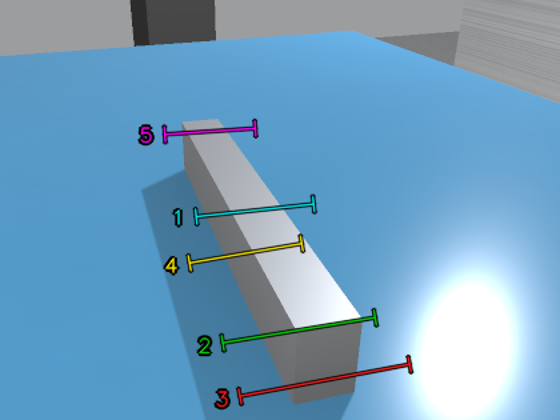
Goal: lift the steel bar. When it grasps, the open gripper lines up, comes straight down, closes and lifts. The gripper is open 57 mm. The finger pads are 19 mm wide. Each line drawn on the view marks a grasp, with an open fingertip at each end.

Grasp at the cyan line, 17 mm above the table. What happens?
It's held firmly, and lifts cleanly.
